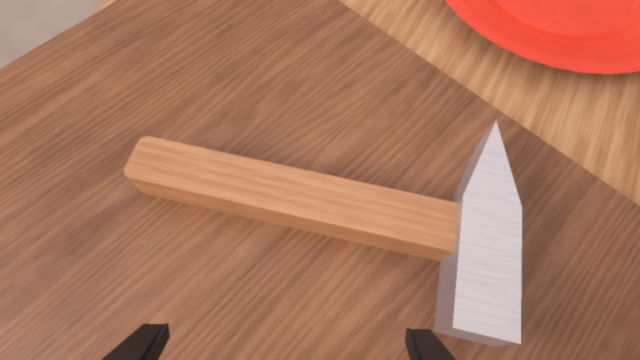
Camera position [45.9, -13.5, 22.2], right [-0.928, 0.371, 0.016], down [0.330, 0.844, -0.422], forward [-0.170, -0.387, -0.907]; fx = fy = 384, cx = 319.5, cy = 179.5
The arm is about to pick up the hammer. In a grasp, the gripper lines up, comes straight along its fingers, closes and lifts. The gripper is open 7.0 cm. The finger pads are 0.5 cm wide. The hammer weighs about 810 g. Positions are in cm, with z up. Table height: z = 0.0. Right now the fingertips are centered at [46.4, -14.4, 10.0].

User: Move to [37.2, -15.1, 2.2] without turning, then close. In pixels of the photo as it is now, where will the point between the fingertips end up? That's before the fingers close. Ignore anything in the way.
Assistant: [454, 259]

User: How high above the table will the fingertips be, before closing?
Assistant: 2.2 cm

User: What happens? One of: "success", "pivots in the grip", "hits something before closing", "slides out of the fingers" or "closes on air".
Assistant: pivots in the grip

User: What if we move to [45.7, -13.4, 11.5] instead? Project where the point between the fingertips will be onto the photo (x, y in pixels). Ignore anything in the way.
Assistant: [323, 357]

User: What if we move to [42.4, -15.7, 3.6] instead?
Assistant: [365, 281]
